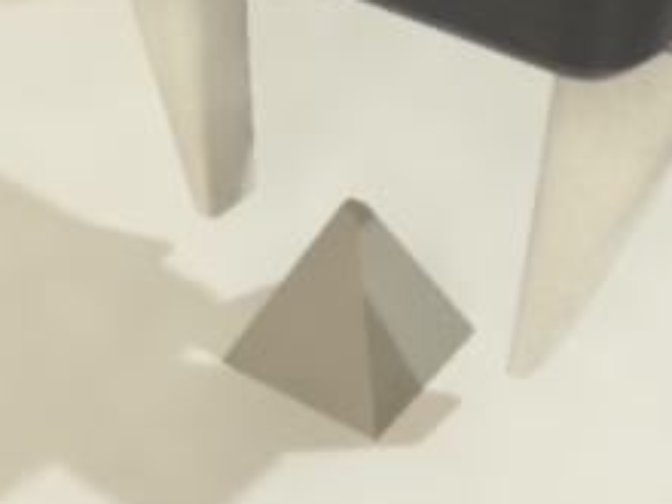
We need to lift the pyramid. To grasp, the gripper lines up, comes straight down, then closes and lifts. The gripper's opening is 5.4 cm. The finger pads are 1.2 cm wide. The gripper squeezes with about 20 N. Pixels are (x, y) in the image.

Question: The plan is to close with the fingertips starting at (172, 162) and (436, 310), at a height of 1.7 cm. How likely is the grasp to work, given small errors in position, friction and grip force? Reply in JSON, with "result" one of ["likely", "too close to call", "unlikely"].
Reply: {"result": "too close to call"}
